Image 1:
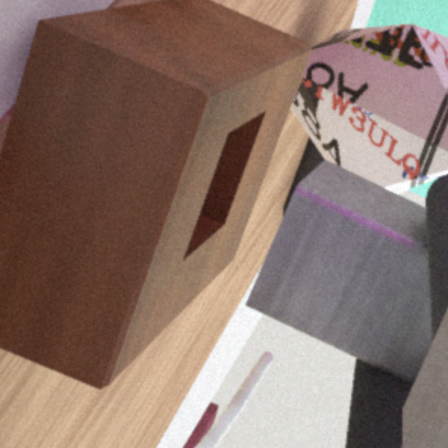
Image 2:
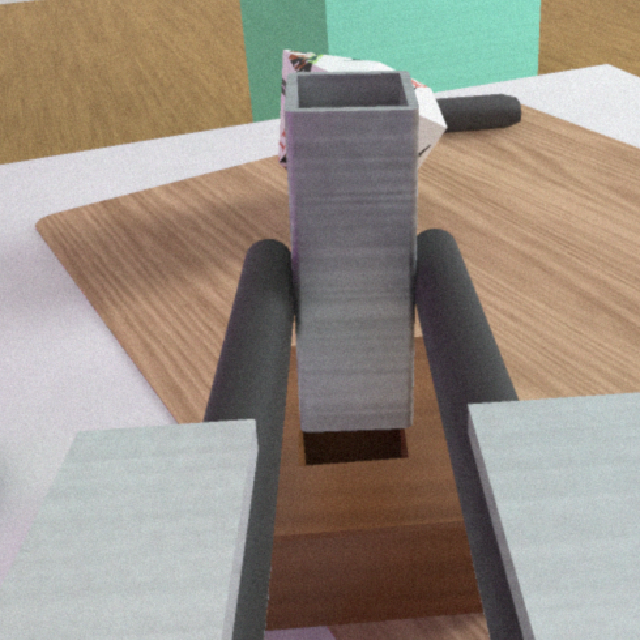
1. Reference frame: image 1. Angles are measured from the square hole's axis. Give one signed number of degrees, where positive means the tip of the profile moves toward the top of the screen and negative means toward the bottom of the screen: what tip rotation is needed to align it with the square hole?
-2
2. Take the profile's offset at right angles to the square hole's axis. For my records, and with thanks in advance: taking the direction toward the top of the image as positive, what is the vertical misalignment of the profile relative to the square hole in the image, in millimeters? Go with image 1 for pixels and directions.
-3 mm
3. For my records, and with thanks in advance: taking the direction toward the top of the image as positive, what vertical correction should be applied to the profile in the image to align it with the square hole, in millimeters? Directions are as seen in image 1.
+3 mm
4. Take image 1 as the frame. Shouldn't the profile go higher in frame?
Yes
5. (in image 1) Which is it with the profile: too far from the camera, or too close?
Too close to the camera, 5 mm.
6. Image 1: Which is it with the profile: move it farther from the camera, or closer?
Move it farther from the camera, 5 mm.
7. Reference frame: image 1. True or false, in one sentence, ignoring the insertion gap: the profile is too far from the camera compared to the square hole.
False, it is not too far from the camera.
